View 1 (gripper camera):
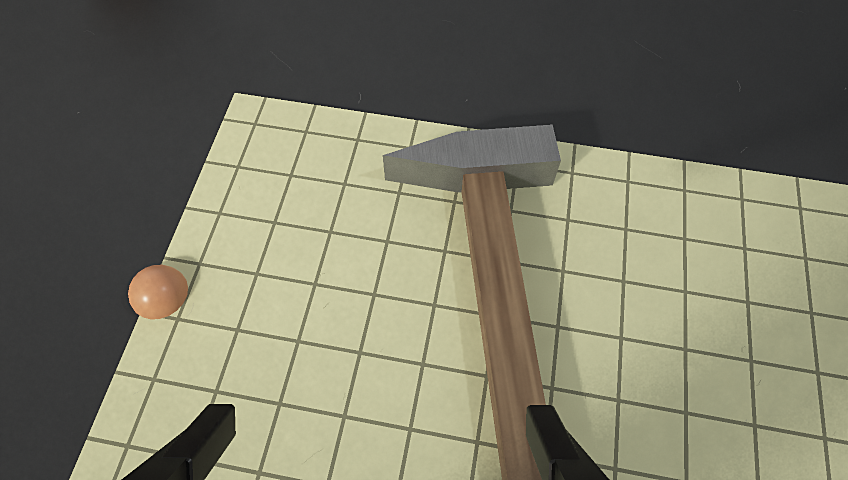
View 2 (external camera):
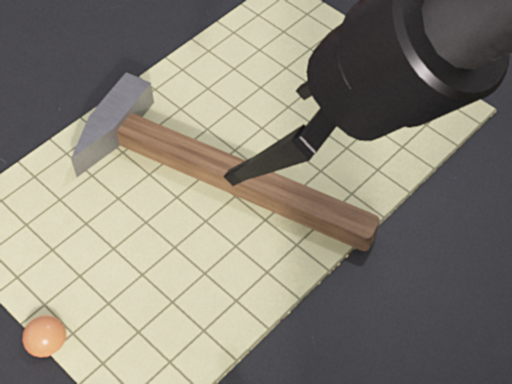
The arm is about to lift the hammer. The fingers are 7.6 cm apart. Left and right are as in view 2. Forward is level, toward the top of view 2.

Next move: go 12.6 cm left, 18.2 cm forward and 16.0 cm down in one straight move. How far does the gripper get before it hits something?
About 24.5 cm
